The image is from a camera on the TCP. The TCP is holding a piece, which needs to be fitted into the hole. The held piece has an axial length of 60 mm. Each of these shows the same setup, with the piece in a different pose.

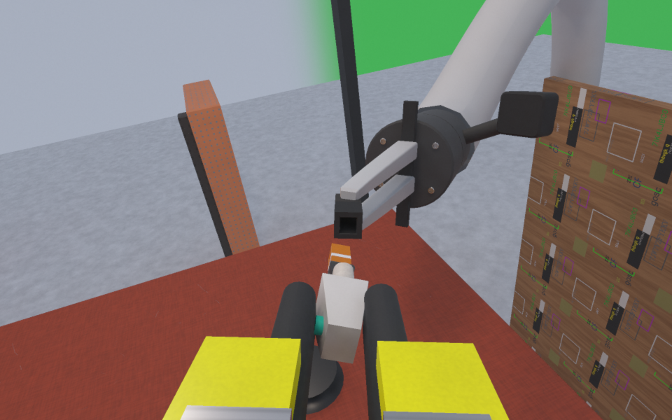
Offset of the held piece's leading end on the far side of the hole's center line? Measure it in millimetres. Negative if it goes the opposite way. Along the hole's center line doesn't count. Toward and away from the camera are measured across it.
2

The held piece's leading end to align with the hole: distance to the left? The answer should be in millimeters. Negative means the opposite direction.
-4

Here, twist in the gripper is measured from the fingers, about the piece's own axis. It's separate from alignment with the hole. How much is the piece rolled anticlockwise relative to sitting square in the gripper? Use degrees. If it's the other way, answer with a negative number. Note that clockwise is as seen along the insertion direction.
-10.3

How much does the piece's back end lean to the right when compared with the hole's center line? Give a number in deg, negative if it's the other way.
1.2

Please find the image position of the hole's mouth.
(348,225)

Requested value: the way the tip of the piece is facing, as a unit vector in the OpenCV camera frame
[0.00, -0.30, 0.95]

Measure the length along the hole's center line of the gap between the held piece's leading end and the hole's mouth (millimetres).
25 mm

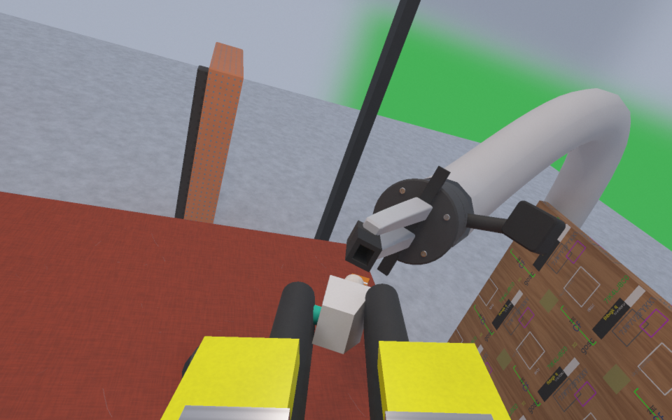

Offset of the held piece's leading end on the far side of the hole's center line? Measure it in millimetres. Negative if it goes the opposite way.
1

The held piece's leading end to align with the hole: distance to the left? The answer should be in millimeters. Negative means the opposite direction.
-2

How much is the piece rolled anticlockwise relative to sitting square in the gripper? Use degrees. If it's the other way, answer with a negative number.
-13.9

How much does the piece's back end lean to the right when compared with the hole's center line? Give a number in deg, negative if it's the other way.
-6.1

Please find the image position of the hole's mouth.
(363,255)

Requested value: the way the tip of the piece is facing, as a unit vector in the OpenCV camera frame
[0.17, -0.01, 0.99]

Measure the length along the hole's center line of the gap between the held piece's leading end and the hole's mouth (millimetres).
29 mm

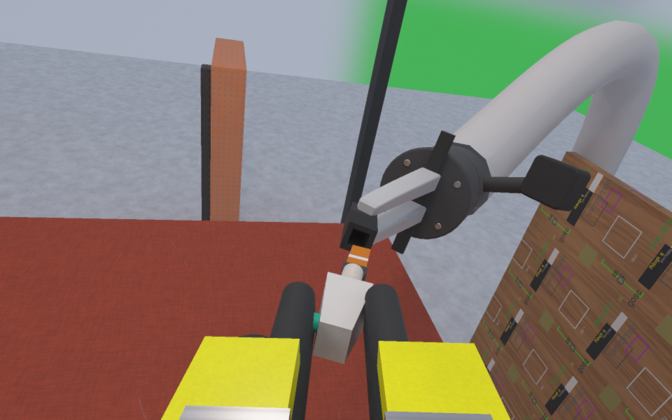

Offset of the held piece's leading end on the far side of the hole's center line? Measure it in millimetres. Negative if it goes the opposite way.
1

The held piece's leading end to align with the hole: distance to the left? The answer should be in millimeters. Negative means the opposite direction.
1

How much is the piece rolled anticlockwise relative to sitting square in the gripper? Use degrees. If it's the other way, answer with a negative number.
-10.2

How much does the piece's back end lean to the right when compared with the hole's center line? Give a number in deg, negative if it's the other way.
-5.4

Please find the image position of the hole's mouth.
(358,239)

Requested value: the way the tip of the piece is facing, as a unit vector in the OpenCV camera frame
[0.18, -0.28, 0.94]

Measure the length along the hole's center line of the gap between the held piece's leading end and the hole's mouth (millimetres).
14 mm

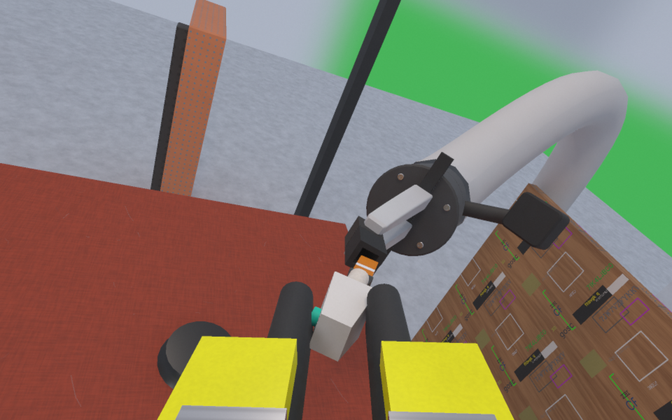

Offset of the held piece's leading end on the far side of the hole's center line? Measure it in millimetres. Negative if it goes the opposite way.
0

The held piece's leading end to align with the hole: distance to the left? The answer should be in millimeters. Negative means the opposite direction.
0

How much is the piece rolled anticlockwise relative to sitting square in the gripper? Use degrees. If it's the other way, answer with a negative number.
-18.7

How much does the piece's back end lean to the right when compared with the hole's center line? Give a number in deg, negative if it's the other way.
-11.3

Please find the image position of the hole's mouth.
(365,259)

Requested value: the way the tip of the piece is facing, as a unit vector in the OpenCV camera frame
[0.24, -0.18, 0.96]

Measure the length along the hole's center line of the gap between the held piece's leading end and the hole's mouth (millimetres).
6 mm

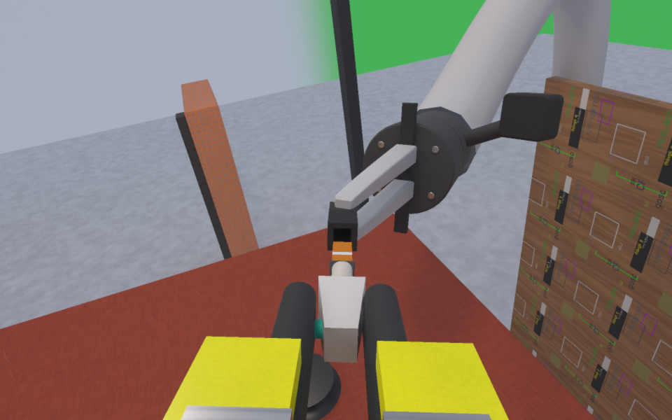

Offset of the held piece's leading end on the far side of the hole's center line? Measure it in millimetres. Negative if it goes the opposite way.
0

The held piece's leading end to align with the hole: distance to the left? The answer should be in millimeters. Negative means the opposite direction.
0

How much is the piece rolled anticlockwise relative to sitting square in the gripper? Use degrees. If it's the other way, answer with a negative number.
0.0

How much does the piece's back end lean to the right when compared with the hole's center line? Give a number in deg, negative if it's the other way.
0.0

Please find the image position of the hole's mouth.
(342,237)

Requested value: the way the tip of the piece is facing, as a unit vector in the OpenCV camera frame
[0.02, -0.32, 0.95]

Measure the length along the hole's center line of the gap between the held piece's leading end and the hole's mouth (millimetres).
13 mm

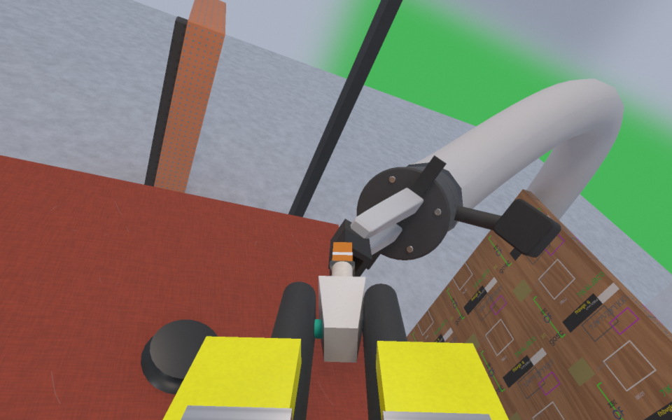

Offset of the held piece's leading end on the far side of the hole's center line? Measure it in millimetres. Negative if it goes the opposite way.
-6

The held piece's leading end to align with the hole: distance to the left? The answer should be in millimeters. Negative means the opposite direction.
-3

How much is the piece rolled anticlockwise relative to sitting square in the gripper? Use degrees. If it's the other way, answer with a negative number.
0.0

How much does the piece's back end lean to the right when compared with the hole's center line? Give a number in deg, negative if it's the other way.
-0.1

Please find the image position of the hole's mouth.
(350,264)

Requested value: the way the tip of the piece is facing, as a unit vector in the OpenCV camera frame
[0.02, -0.32, 0.95]

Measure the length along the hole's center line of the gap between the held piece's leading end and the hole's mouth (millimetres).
0 mm

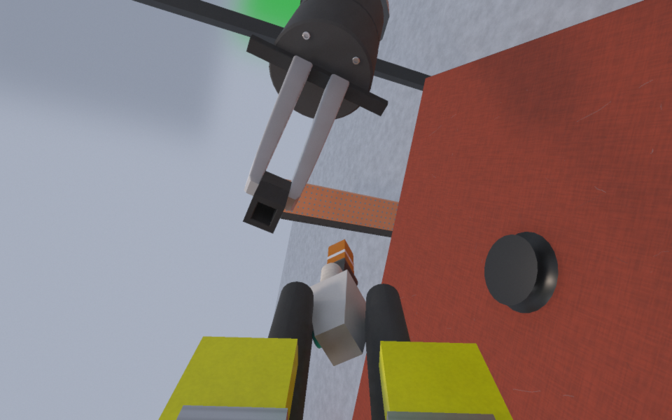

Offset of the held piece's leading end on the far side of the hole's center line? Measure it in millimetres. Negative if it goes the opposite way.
9

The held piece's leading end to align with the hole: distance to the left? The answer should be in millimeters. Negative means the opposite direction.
32

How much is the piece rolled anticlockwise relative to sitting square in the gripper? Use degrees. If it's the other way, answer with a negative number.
28.6

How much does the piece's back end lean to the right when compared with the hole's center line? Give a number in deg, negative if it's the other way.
-2.5

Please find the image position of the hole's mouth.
(263,214)

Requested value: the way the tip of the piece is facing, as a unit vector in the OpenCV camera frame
[0.02, -0.32, 0.95]

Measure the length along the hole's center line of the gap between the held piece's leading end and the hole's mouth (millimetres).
4 mm

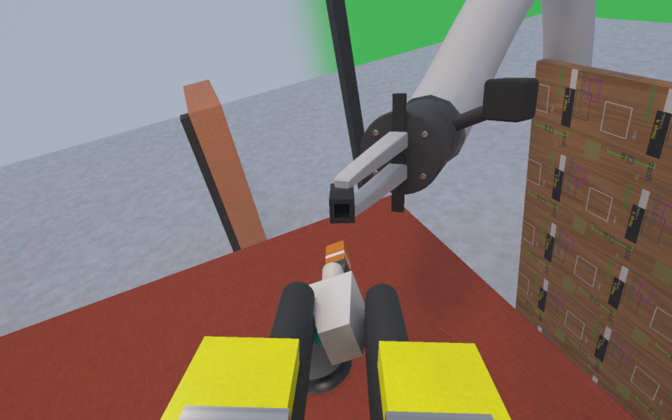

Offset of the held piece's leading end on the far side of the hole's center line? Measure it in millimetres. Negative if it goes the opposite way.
0

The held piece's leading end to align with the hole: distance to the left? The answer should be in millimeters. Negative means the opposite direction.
-2

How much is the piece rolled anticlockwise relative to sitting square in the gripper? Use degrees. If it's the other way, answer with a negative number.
21.0

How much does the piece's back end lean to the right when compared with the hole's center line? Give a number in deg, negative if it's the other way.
1.4

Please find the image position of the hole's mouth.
(342,211)

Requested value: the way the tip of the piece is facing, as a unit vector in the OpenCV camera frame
[-0.01, -0.32, 0.95]

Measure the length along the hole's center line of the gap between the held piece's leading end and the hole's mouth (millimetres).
47 mm
